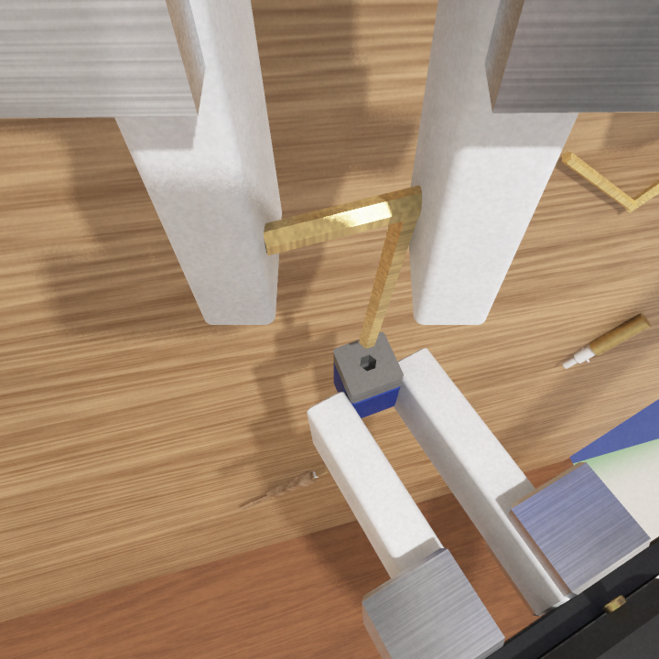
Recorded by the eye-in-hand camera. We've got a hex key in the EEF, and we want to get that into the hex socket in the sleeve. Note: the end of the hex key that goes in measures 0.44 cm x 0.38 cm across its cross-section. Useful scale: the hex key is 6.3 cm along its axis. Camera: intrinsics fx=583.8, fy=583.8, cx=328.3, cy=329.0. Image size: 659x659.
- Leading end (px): x=367, y=340
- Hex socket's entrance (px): x=368, y=362
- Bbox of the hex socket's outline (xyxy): [359, 355, 376, 370]
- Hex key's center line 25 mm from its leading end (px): x=379, y=300
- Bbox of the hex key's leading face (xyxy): [359, 332, 375, 348]
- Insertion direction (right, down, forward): [0.01, 0.43, 0.90]
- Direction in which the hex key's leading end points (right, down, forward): [-0.03, 0.34, 0.94]
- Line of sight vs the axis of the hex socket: 23°
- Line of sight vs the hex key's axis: 20°
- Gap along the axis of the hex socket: 11.1 mm
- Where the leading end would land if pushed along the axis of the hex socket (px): x=365, y=358
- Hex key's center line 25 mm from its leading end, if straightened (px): x=373, y=288
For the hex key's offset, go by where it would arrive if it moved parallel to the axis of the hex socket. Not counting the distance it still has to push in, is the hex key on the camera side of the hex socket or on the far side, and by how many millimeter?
On the far side, 1.1 mm.
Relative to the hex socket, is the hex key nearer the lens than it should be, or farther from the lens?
Farther
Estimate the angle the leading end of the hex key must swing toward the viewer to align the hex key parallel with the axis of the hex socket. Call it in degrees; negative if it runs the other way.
5
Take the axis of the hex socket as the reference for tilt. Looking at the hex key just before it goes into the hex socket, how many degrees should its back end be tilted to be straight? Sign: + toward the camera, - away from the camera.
-5°
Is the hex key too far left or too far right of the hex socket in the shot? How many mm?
Left, 0.8 mm
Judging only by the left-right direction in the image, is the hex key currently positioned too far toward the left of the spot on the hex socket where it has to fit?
Yes
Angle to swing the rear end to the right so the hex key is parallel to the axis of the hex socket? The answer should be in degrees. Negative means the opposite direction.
-3
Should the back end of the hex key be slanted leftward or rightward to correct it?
It should be slanted leftward.
